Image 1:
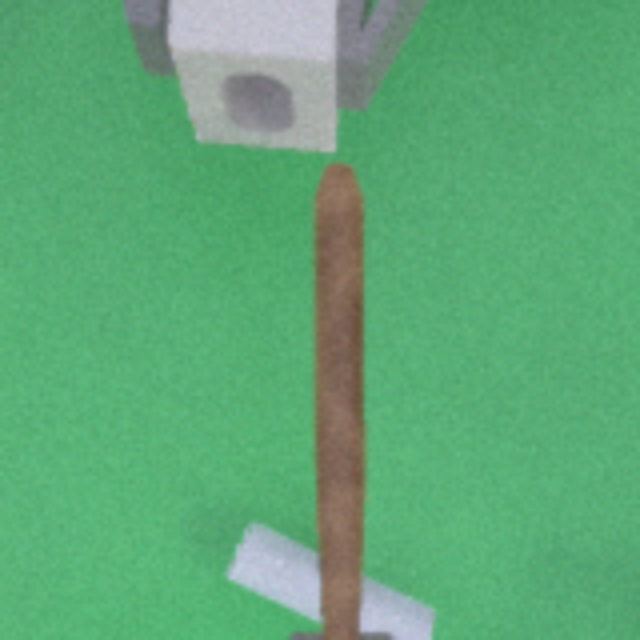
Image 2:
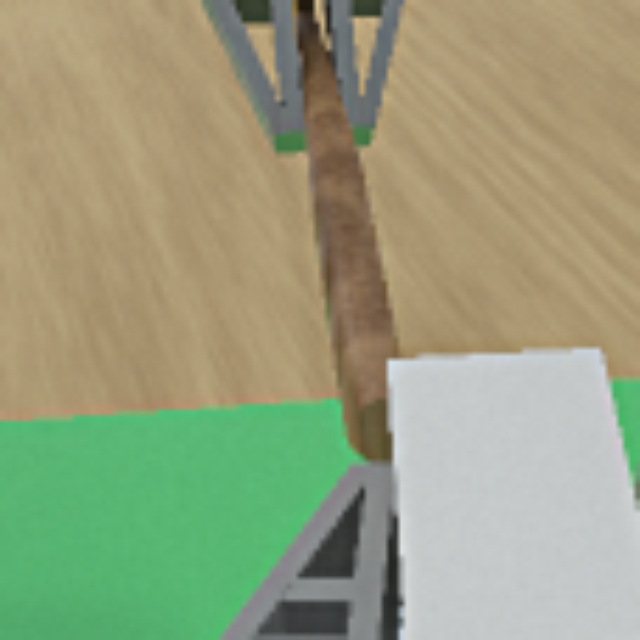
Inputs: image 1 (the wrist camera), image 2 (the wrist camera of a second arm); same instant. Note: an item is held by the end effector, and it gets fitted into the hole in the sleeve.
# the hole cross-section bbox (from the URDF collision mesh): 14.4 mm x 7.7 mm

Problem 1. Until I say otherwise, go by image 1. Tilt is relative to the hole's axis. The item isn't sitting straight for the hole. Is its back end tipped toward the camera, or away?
Toward

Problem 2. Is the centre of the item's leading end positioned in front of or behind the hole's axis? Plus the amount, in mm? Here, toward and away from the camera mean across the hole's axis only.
0.3 mm behind

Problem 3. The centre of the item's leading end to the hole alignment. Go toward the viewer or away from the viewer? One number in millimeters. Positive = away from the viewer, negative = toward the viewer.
-0.3

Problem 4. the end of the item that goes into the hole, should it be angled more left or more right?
right

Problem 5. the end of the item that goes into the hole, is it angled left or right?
left

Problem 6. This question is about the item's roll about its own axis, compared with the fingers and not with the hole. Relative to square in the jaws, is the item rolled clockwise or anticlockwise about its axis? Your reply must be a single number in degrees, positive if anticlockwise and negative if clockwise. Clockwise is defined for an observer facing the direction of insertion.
0

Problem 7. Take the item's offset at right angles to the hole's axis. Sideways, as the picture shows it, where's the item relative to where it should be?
Too far right
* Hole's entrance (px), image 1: (258, 104)
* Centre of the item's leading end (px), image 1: (338, 177)
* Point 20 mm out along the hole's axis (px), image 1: (245, 288)
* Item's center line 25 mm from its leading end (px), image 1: (339, 401)
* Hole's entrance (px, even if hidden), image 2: (495, 468)
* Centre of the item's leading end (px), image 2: (379, 433)
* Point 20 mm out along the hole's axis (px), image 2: (476, 332)
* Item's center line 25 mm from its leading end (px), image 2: (349, 264)
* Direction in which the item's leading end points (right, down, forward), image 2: [0.17, 0.70, -0.69]
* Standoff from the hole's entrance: 6.8 mm
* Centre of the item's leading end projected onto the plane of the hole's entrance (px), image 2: (382, 483)
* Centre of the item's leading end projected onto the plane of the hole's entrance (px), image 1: (343, 115)
